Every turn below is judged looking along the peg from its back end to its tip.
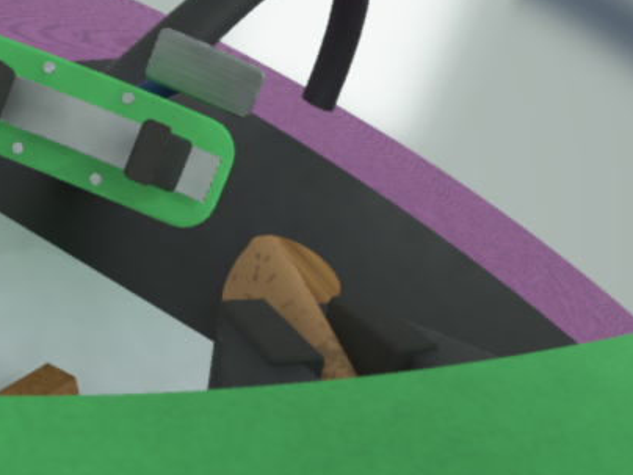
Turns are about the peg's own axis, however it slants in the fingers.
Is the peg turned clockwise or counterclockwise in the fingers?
Clockwise
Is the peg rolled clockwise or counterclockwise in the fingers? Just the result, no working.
Clockwise
